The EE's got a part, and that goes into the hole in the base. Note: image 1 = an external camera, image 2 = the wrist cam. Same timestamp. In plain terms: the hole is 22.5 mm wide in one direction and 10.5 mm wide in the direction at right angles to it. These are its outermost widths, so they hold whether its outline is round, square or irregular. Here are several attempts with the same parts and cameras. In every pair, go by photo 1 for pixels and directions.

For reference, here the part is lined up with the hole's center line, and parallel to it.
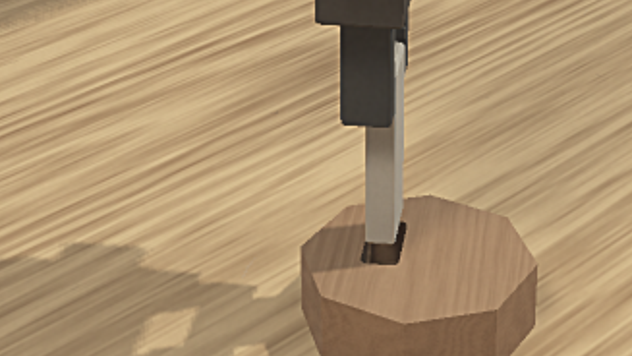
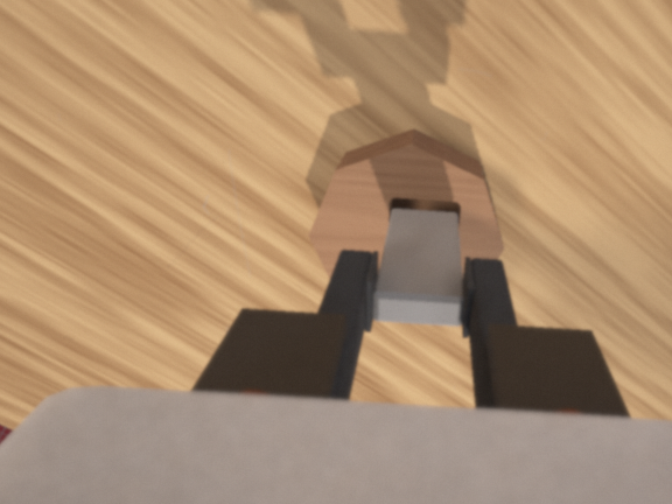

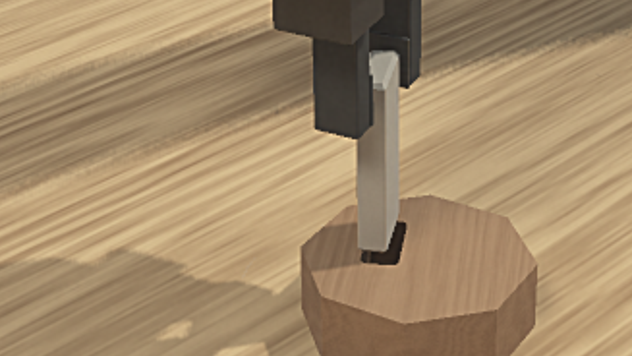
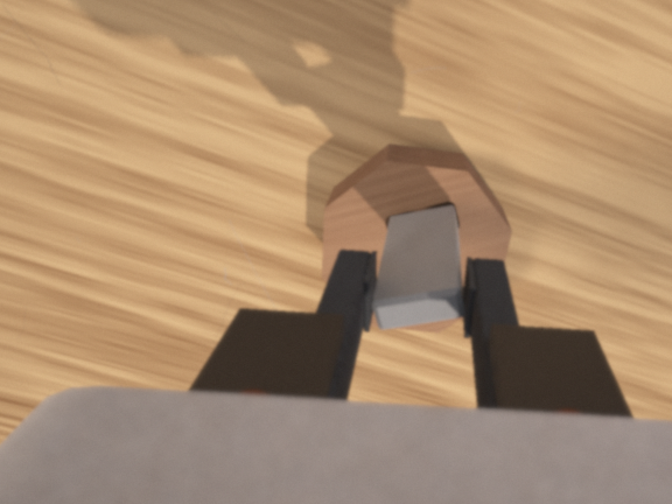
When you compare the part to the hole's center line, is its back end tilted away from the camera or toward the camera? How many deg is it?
Toward, 2.1 degrees
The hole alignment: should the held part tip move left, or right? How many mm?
Right, 1.5 mm
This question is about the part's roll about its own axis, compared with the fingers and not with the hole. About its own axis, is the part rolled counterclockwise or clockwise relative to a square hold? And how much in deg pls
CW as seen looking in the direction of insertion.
Counterclockwise, 15.0 degrees
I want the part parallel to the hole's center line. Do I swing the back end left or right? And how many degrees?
Right, 0.6 degrees
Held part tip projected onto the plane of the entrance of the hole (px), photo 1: (378, 239)

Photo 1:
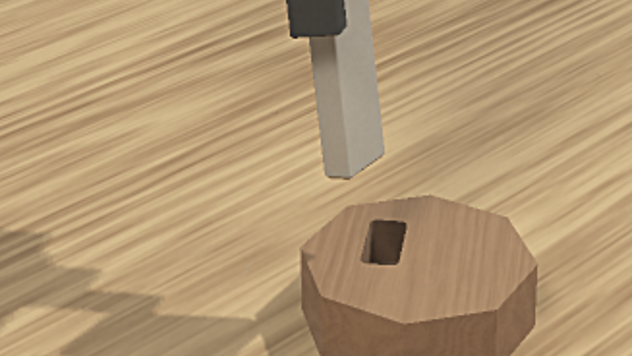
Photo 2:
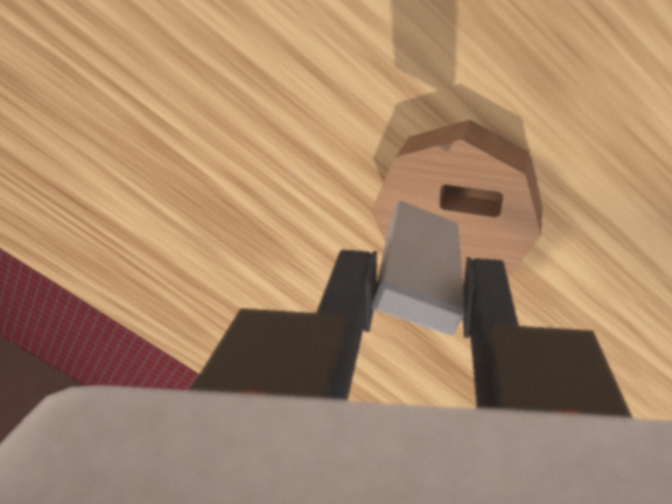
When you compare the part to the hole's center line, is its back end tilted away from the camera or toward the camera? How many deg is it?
Away, 11.3 degrees
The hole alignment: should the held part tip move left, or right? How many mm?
Right, 7.6 mm
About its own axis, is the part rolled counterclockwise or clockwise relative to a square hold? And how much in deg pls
Clockwise, 18.8 degrees
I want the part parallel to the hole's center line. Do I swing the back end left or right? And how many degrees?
Right, 6.2 degrees
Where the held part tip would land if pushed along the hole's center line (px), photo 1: (355, 262)

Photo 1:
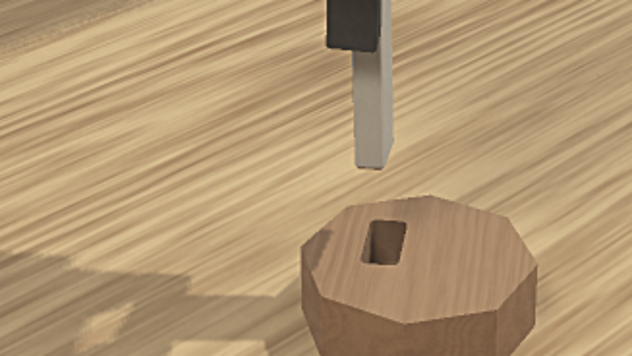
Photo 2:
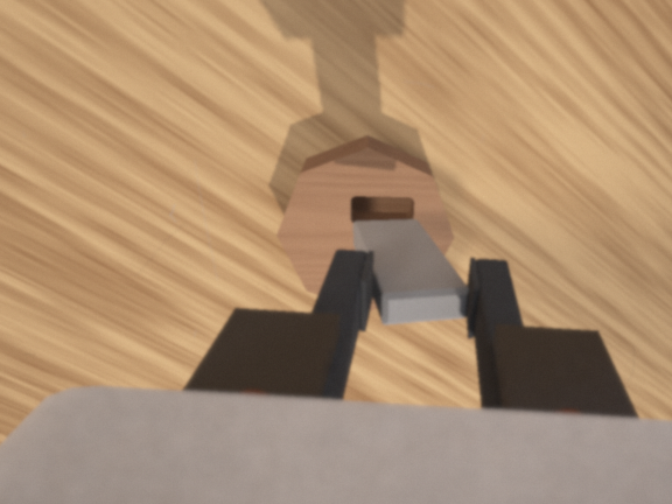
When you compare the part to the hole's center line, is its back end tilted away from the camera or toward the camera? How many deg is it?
Away, 8.5 degrees
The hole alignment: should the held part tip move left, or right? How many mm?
Right, 2.6 mm
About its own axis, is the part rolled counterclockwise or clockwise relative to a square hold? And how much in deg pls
Counterclockwise, 0.7 degrees
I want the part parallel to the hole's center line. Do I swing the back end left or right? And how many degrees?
Right, 1.5 degrees
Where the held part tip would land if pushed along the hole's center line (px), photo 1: (374, 241)
